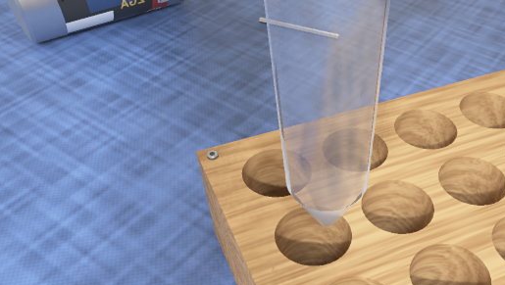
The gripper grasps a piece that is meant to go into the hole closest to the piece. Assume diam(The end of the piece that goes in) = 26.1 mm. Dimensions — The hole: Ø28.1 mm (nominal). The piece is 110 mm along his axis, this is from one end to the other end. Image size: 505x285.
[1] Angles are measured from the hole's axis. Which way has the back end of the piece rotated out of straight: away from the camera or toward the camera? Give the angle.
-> Toward the camera, 7°

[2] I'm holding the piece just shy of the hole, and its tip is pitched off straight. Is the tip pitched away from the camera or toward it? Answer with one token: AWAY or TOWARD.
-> AWAY

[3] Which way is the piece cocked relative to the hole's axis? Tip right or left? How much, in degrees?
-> Right, 2°

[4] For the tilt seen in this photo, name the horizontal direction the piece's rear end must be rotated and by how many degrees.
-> Right, 2°

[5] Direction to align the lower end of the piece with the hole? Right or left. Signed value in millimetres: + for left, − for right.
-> 4.7

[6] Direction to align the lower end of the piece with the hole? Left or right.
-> Left

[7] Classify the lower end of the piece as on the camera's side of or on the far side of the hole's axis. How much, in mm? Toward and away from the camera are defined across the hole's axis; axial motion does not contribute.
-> Far side, 2.9 mm

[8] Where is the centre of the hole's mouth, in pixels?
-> [313, 234]

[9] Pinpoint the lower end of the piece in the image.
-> [327, 218]

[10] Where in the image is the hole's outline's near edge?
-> [311, 266]

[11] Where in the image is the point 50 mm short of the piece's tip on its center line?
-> [327, 114]

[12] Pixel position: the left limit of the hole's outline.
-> [274, 233]

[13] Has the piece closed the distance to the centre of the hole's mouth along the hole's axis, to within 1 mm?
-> No

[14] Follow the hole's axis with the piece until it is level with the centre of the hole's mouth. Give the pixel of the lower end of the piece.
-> [326, 228]

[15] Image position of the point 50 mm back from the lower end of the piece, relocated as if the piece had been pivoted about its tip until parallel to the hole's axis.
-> [333, 98]

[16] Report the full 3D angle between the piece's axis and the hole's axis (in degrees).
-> 8°
